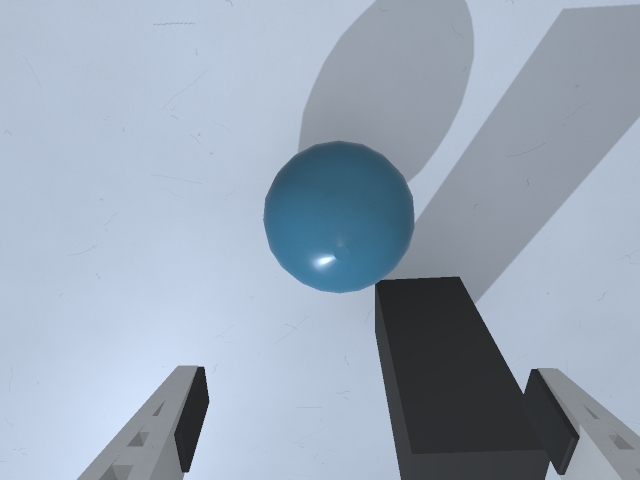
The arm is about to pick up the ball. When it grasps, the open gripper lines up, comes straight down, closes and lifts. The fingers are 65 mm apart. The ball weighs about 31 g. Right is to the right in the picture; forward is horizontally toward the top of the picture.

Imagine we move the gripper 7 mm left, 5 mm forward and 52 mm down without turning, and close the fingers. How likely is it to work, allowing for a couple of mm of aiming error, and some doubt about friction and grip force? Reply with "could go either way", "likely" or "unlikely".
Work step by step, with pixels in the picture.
Open fingertips: (221, 243) and (433, 245)
Their height above the table: 28 mm
Way in: clear.
The fingers overlap it by 18 mm from their tips.
Width at the pads: 43 mm
Once gripped, the pads press on it about 15° from head-on.
Weight: about 31 g
Center of mass: (338, 217), 7 mm horizontally from the middle of where it's gripped
The pads can hold that.
Answer: likely

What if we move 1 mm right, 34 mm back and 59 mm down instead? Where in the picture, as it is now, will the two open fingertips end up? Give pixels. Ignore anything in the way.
(258, 332) and (438, 333)

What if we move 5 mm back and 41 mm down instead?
(242, 292) and (462, 293)

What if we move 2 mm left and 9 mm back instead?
(203, 416) and (506, 418)

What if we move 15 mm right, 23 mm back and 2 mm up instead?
(284, 466) and (573, 467)

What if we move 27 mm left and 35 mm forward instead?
(20, 227) and (408, 231)

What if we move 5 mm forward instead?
(204, 363) and (530, 366)
